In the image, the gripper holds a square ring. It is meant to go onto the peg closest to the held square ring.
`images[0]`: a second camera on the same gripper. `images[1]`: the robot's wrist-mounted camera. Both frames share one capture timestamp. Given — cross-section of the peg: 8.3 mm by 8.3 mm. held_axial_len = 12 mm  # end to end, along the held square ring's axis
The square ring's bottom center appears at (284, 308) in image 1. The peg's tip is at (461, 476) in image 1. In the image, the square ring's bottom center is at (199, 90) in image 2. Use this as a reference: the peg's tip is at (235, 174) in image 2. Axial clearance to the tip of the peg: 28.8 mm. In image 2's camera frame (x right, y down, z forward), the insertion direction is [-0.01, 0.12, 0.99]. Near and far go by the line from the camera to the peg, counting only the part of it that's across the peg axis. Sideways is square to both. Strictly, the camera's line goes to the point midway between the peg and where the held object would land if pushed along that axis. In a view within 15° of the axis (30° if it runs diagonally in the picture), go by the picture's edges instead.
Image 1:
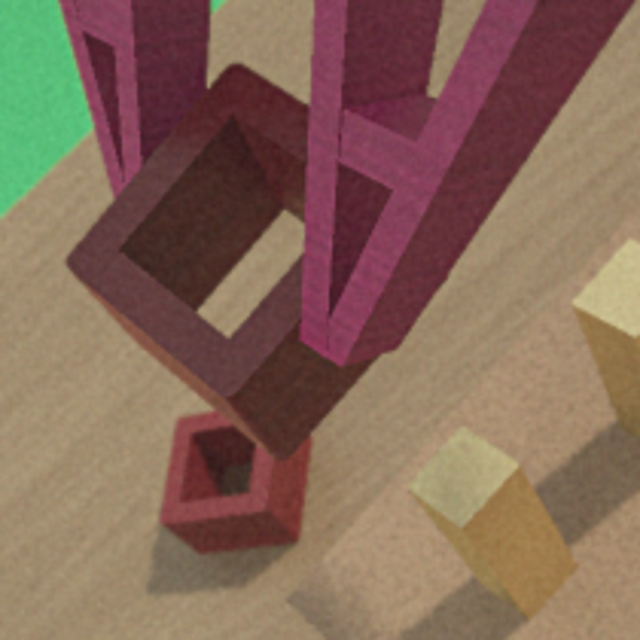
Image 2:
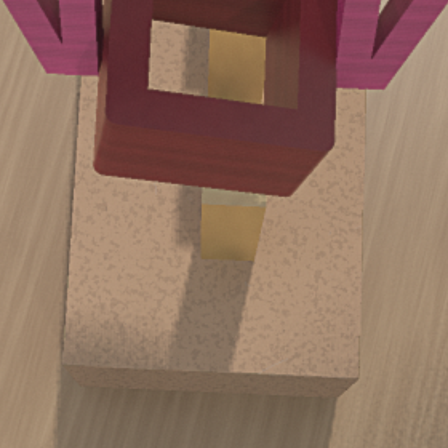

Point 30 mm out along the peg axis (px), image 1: (337, 292)
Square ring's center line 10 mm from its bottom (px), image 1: (239, 237)
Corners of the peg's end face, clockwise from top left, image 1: (461, 425), (519, 464), (461, 528), (406, 487)
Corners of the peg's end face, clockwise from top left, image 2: (204, 141), (268, 145), (266, 207), (201, 204)
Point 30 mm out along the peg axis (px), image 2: (248, 57)
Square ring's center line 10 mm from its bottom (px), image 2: (222, 37)
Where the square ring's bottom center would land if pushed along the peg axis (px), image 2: (198, 195)
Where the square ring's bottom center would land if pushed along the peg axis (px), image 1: (411, 476)
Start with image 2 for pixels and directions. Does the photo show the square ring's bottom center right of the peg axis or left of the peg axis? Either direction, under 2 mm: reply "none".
Left
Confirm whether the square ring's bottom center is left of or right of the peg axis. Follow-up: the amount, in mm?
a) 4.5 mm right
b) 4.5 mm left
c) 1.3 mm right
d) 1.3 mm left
b
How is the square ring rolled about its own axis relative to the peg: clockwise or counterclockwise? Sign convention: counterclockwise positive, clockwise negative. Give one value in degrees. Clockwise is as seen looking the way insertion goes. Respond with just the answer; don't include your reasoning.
0
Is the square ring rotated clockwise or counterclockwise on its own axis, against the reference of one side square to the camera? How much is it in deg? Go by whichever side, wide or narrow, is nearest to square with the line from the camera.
19 deg counterclockwise
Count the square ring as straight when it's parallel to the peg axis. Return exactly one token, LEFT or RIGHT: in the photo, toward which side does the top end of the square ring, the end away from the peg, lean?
RIGHT
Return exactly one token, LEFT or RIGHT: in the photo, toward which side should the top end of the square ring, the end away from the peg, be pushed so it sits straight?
LEFT
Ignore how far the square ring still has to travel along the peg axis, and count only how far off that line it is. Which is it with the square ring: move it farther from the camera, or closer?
Move it farther from the camera, 3.1 mm.
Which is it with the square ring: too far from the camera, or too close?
Too close to the camera, 3.1 mm.
